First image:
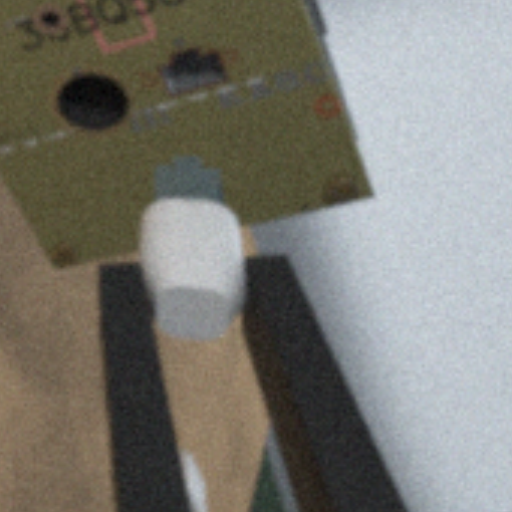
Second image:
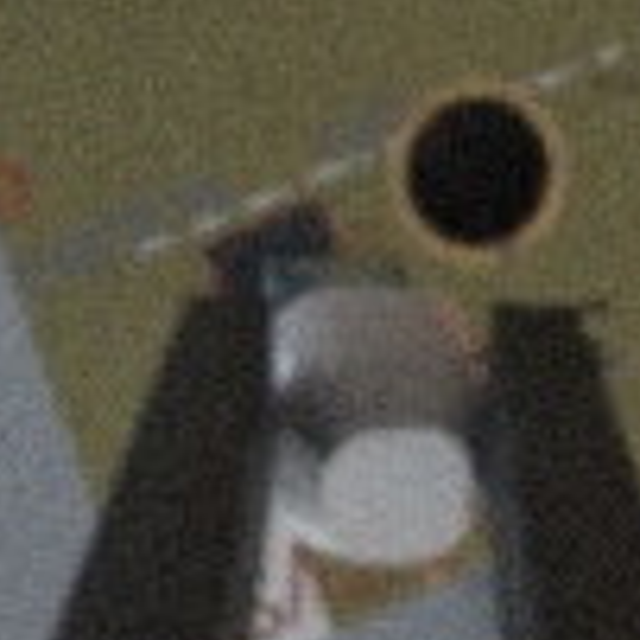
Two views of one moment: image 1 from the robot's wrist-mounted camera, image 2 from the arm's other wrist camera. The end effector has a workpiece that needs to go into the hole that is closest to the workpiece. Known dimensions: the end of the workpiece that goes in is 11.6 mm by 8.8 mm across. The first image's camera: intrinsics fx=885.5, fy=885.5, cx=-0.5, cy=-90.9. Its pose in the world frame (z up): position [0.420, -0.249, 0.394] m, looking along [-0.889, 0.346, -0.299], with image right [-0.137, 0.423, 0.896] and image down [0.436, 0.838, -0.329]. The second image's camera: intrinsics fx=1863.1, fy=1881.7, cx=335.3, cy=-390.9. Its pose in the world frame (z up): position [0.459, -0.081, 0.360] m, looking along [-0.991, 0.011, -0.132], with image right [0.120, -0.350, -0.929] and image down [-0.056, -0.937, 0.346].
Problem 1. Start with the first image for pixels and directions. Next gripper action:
Swing the workpiece's tail end 8° away from the viewer, pivoting on its tip. Twist it 21° anticlockwise, as seen from its tail end. Shift the workpiece 3.0 mm to the right and 4.3 mm toward the viewer. Then slide it straight in.
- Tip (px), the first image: [186, 181]
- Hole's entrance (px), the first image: [193, 73]
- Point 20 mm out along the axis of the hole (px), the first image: [199, 137]
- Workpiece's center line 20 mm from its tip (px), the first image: [189, 255]
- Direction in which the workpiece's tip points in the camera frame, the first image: [0.17, -0.31, 0.94]
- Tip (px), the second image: [331, 291]
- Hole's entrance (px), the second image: [274, 257]
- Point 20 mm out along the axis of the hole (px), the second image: [293, 320]
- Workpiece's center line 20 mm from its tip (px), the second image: [367, 405]
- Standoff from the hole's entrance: 27.0 mm
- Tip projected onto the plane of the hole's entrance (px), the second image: [300, 211]
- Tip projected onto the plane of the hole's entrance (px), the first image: [180, 91]
